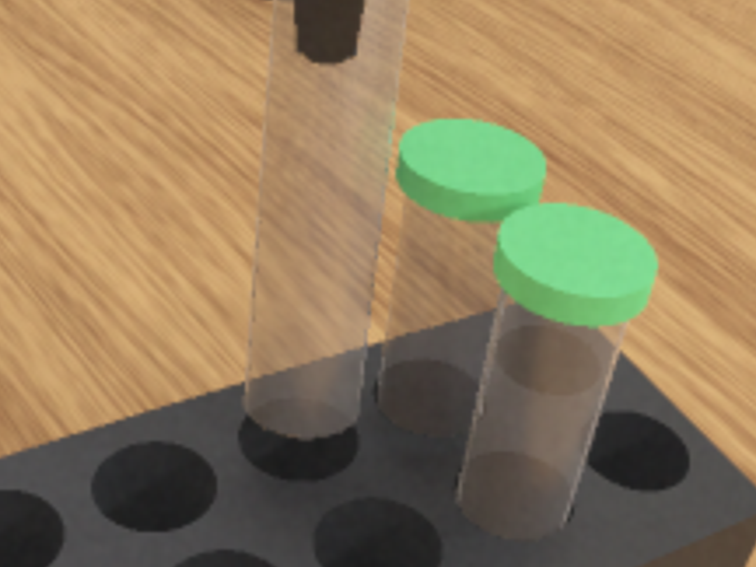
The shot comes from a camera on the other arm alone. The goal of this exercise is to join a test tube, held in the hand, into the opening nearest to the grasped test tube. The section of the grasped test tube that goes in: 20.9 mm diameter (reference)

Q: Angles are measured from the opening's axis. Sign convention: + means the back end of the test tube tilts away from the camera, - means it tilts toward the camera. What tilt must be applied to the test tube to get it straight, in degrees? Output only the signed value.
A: -12
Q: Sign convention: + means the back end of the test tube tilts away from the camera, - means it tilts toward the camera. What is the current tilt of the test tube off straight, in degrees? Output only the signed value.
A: +12
